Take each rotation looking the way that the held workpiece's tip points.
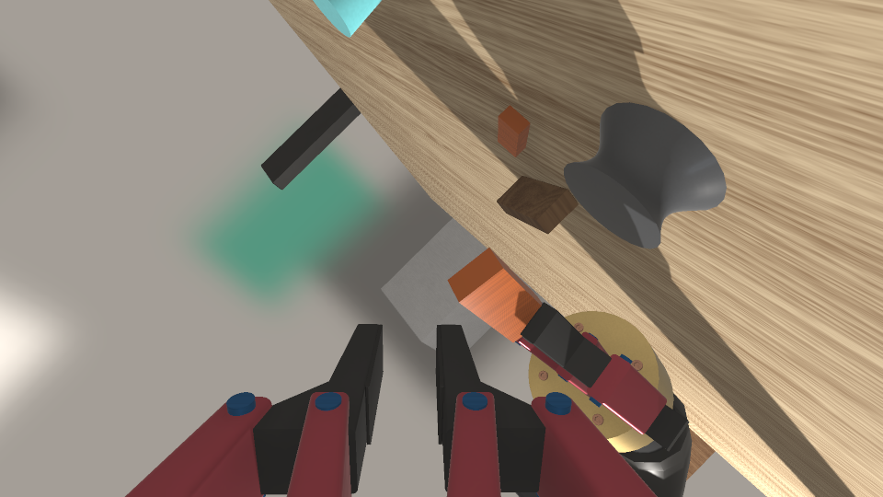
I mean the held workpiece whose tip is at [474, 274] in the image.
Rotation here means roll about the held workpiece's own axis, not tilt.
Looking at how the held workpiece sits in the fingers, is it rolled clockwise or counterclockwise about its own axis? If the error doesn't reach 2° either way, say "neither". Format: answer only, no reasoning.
counterclockwise
